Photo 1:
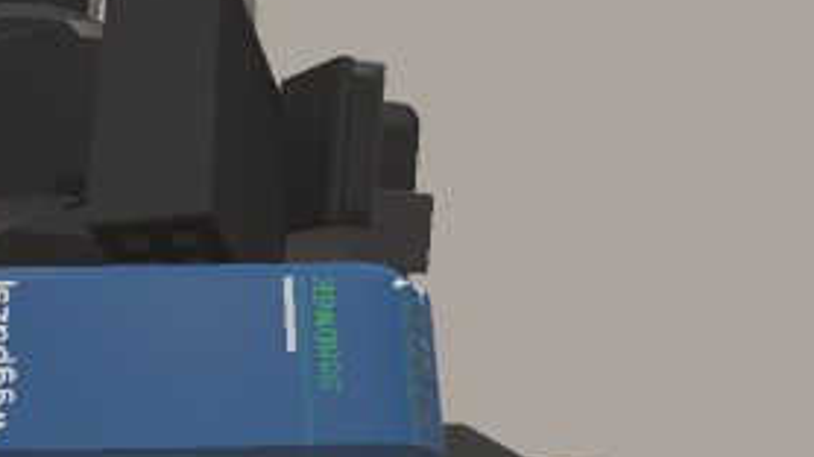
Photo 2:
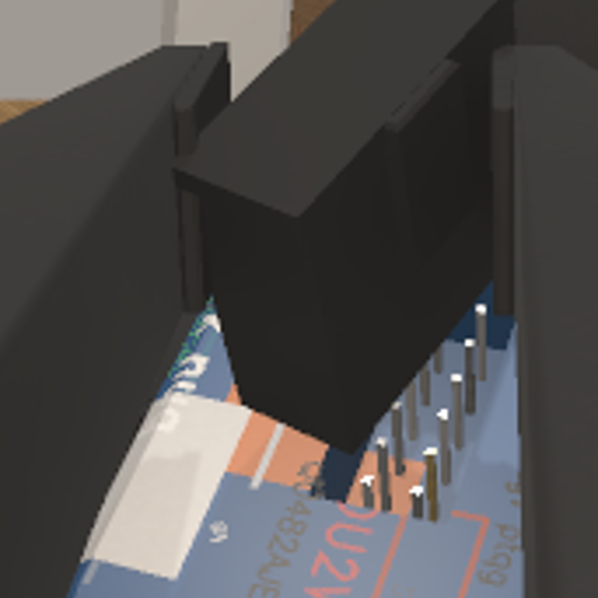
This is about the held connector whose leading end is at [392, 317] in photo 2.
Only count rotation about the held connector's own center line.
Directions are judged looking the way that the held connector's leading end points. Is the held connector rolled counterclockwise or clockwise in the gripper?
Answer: clockwise
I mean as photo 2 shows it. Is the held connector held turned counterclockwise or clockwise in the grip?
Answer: clockwise
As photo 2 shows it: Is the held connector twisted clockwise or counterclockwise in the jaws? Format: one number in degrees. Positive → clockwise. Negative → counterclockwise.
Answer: 31
